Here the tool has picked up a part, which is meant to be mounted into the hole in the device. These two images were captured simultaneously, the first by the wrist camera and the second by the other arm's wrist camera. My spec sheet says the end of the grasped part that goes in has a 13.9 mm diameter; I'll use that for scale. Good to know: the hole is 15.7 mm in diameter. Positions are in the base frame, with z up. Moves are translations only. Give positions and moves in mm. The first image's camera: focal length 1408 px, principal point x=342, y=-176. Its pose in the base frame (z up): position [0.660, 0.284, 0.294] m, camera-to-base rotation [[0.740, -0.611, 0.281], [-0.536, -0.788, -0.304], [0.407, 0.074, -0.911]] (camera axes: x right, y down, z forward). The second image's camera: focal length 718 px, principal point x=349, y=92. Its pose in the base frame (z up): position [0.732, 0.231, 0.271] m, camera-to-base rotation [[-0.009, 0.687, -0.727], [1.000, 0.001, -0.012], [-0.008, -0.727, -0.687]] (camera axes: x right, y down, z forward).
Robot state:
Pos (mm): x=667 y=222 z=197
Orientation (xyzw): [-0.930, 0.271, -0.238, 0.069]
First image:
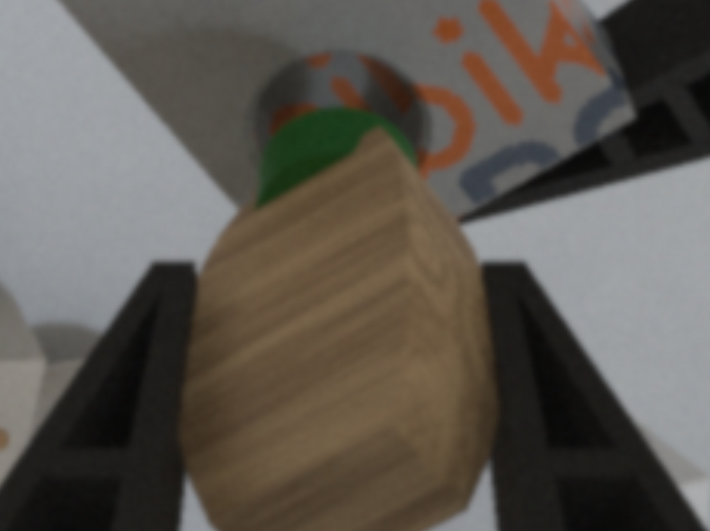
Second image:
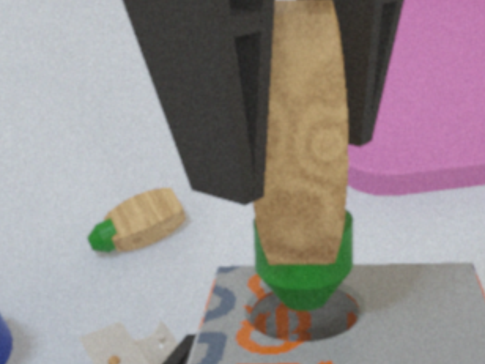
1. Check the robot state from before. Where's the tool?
x=667 y=222 z=197

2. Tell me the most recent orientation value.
[-0.930, 0.271, -0.238, 0.069]
